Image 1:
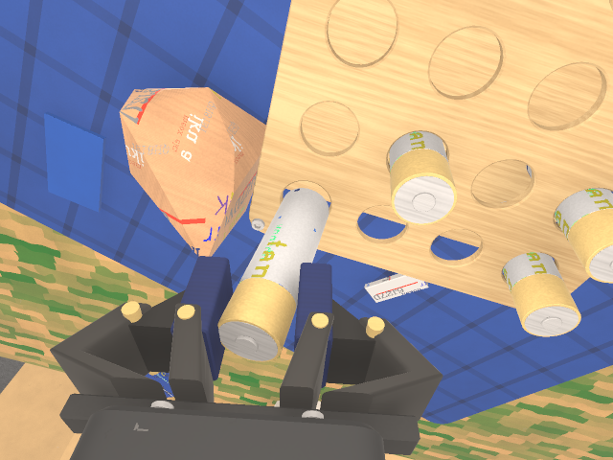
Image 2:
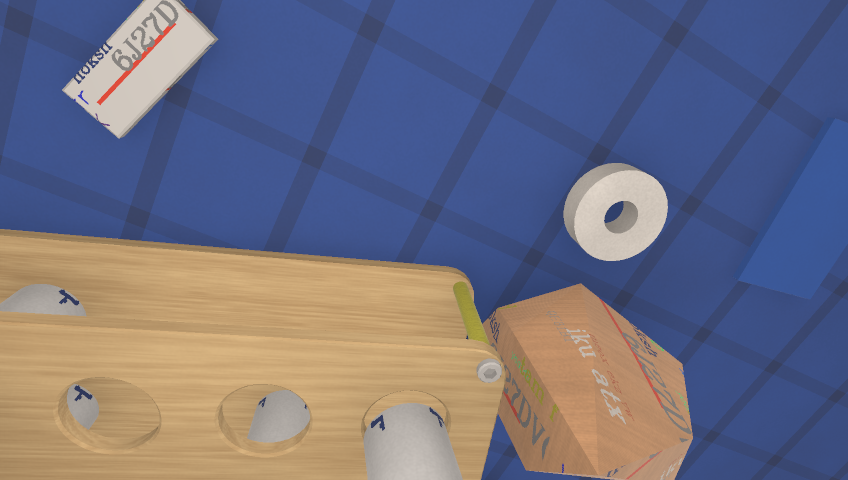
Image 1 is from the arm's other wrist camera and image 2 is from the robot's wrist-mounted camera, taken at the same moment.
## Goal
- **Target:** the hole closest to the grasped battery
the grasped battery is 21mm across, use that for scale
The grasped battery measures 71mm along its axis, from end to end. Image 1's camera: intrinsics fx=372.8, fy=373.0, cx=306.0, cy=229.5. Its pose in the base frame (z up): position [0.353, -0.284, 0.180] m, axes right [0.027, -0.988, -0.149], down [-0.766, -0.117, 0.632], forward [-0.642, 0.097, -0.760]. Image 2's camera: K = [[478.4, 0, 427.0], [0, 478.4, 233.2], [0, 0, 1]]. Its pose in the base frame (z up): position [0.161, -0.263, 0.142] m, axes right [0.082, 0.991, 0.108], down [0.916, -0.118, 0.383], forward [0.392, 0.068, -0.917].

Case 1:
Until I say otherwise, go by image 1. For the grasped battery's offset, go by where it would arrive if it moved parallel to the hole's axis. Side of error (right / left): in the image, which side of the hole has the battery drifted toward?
Right

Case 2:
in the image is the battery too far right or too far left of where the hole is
too far right

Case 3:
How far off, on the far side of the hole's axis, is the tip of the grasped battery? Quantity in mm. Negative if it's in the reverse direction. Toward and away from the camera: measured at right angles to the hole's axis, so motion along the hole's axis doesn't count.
0.1

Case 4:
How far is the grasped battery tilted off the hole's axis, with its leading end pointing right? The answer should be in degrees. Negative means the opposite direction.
6

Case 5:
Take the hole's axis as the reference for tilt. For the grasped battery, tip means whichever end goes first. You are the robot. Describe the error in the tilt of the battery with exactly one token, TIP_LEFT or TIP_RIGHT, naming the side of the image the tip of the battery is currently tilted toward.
TIP_RIGHT

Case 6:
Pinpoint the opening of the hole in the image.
(305, 203)

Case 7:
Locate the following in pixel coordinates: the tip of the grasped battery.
(305, 207)

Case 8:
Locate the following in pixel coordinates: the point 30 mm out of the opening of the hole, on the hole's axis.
(293, 248)

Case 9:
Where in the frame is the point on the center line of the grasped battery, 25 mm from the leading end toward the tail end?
(289, 244)

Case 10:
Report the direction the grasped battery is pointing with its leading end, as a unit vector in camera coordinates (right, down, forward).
[0.25, -0.62, 0.75]

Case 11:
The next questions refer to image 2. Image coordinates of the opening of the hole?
(406, 426)

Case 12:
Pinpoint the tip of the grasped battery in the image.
(404, 435)

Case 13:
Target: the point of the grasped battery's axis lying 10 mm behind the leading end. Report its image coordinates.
(411, 466)

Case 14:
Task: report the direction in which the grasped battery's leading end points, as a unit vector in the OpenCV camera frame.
[-0.21, -0.37, 0.91]

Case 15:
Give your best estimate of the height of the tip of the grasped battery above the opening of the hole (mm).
3.0

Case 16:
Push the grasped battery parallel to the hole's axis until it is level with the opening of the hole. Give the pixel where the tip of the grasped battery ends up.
(403, 426)

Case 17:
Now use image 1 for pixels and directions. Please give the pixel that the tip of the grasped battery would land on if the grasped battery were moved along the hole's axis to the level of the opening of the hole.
(306, 203)

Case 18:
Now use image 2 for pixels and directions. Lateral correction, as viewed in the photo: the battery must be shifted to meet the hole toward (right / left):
Right

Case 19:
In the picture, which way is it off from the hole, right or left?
left
